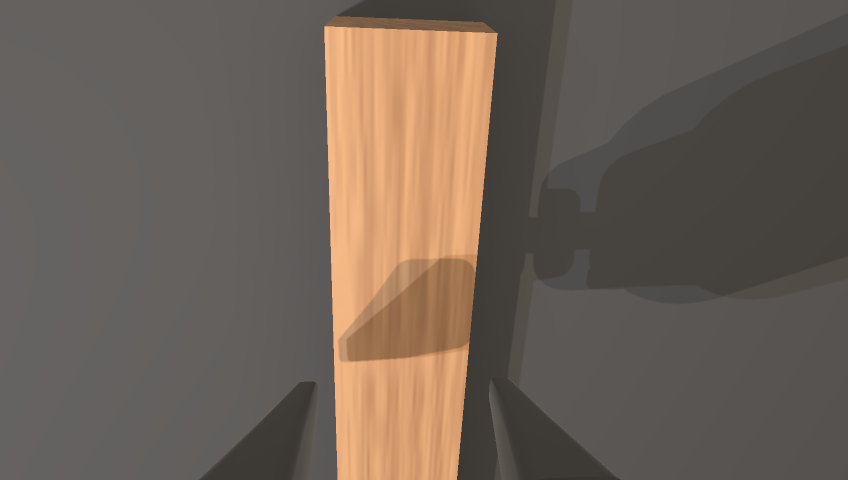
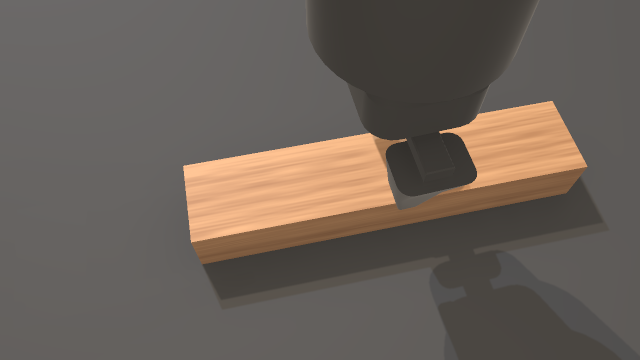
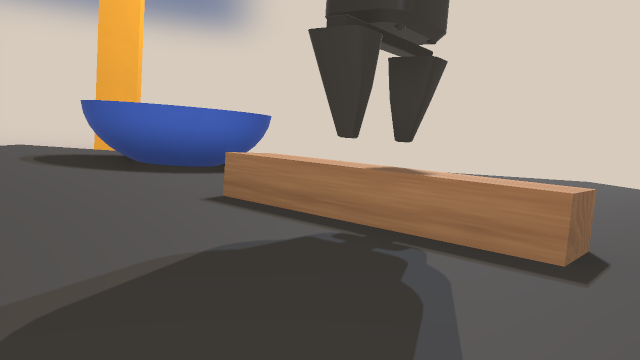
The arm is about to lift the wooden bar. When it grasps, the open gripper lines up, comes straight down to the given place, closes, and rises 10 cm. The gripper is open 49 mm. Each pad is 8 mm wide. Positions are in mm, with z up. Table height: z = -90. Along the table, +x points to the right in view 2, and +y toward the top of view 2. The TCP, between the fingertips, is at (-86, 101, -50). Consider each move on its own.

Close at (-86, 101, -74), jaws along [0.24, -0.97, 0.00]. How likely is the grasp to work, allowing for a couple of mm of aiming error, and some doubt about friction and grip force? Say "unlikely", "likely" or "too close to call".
likely

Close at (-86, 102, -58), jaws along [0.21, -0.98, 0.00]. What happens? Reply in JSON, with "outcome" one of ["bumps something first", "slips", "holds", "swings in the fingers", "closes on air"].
{"outcome": "closes on air"}

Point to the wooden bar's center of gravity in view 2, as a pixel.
(382, 180)

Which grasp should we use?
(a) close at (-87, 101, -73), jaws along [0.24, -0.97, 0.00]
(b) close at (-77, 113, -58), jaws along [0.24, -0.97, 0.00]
(a)

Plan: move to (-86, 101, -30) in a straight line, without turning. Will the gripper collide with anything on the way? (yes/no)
no

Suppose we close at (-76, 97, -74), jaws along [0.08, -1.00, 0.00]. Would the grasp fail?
Yes

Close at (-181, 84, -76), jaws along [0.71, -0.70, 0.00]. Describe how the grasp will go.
A finger hits the wooden bar on the way in.

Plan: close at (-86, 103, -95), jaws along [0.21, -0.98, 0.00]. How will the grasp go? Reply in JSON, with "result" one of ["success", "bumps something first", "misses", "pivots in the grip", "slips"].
{"result": "bumps something first"}

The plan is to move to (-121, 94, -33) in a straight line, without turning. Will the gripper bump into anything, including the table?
No.
